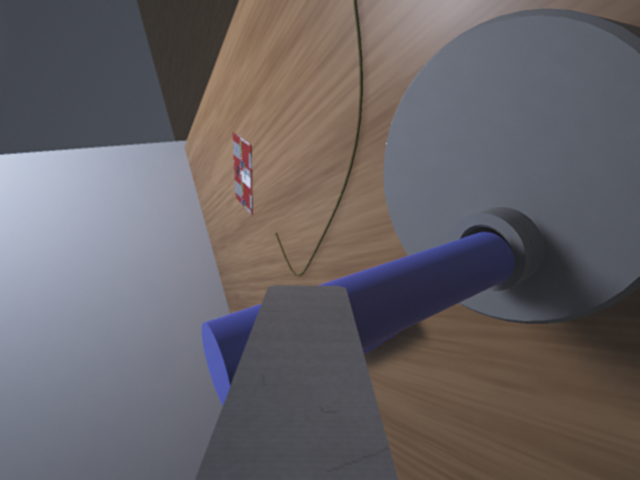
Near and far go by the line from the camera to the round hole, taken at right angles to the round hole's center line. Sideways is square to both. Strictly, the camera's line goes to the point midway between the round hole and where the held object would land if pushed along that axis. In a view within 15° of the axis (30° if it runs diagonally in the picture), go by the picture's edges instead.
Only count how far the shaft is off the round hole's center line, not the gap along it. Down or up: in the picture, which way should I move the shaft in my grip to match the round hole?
up

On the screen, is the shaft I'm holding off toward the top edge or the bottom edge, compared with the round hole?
bottom

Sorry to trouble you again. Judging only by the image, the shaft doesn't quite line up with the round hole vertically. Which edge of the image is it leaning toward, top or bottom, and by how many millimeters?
Bottom, 2 mm

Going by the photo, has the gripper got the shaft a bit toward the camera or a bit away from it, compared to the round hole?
A bit toward the camera, 2 mm.

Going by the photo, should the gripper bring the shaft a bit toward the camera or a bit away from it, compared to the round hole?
A bit away from the camera, 2 mm.
